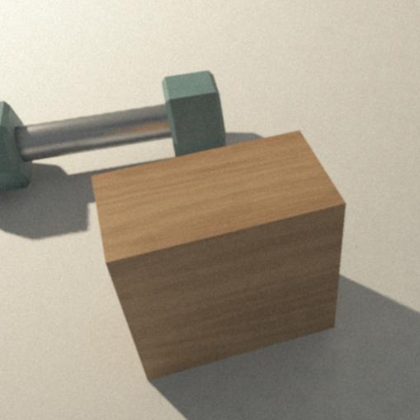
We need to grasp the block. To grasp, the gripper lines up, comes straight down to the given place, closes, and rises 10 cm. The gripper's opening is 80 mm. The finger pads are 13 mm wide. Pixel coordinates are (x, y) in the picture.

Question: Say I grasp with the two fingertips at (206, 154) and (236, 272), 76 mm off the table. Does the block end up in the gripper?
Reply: Yes.
